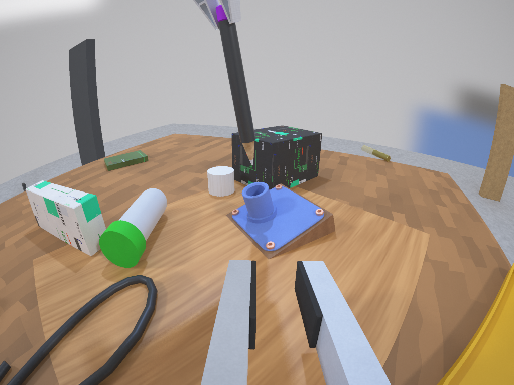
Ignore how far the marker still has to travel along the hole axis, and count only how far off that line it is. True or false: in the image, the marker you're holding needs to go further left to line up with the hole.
True

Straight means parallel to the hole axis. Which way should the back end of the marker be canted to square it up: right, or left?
It should be canted left.

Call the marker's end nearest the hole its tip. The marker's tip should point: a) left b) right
b

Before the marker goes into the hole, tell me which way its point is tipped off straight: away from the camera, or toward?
Toward

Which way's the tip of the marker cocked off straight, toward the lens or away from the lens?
Toward

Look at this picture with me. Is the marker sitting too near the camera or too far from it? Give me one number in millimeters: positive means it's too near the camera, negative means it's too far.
-4.2 mm
